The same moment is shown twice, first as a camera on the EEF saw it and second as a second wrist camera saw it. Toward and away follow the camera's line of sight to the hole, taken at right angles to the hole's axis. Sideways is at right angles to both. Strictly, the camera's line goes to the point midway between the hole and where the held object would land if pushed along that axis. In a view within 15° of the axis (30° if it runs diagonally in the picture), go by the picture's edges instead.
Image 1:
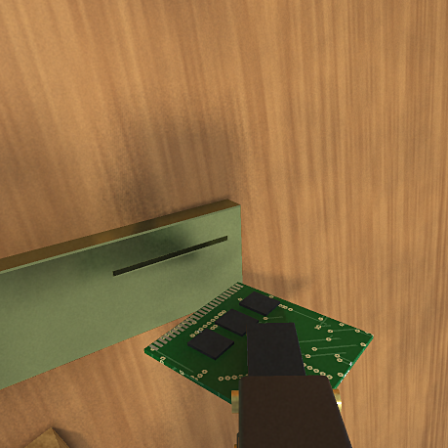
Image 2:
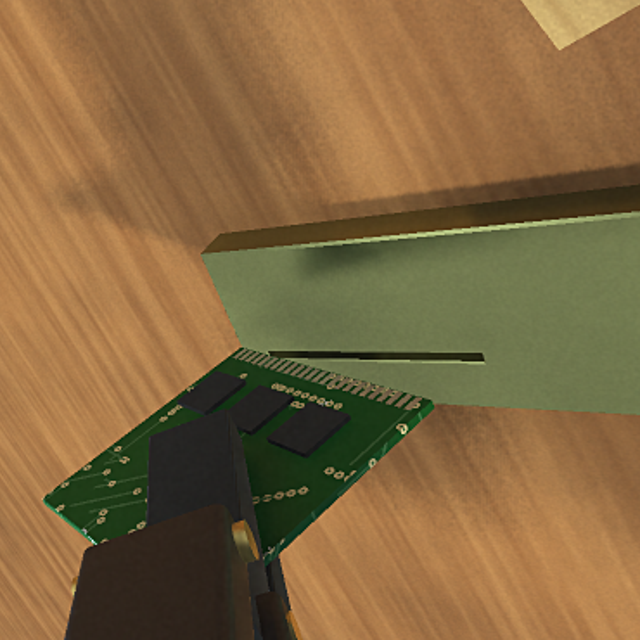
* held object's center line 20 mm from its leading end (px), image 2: (253, 432)
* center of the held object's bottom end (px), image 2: (325, 372)
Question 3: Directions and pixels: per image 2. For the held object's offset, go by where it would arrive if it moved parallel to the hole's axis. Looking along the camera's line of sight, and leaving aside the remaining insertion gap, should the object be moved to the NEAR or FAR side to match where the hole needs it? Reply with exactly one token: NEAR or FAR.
FAR
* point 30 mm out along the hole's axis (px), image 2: (309, 447)
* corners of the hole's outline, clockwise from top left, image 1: (113, 271), (227, 236), (227, 240), (114, 276)
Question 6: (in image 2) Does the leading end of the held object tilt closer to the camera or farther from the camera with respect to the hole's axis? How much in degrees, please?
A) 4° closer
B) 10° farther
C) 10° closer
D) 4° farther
C
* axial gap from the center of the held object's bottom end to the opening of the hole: 22.5 mm
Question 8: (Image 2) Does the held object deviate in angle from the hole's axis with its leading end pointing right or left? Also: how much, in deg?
14° right
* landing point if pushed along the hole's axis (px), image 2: (367, 308)
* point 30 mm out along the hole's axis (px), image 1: (217, 285)
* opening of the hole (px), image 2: (365, 356)
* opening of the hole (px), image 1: (174, 254)
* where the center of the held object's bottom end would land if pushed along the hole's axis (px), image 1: (166, 287)
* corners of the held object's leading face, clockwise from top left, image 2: (243, 347), (430, 398), (432, 406), (245, 353)
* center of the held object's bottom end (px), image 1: (195, 313)
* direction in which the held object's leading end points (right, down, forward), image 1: [-0.78, -0.23, 0.58]
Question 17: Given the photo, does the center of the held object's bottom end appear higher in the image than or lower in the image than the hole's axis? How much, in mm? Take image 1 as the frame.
12.1 mm lower
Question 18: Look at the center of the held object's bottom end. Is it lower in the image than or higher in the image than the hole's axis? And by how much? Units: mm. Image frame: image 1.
12.1 mm lower
